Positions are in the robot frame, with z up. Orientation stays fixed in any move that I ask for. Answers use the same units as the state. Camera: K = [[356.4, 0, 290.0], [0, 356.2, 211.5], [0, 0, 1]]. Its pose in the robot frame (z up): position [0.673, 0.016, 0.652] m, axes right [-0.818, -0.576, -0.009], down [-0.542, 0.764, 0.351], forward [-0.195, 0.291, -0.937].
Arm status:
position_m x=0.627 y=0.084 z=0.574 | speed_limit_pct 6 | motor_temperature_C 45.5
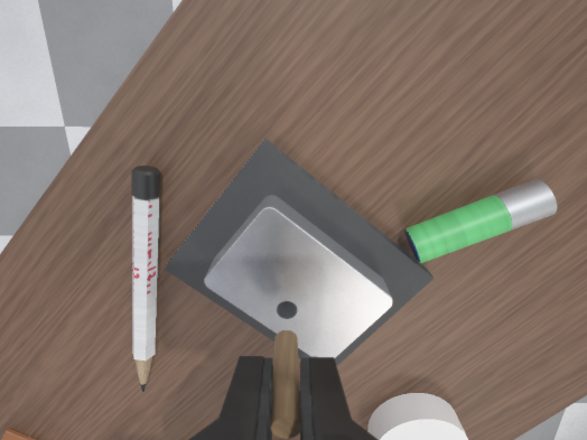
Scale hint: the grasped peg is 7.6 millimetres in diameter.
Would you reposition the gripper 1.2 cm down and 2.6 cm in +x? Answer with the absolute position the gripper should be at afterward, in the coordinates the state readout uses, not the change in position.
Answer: x=0.653 y=0.084 z=0.562

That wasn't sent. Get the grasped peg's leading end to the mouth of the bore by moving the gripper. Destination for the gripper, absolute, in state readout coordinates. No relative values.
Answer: x=0.628 y=0.083 z=0.560
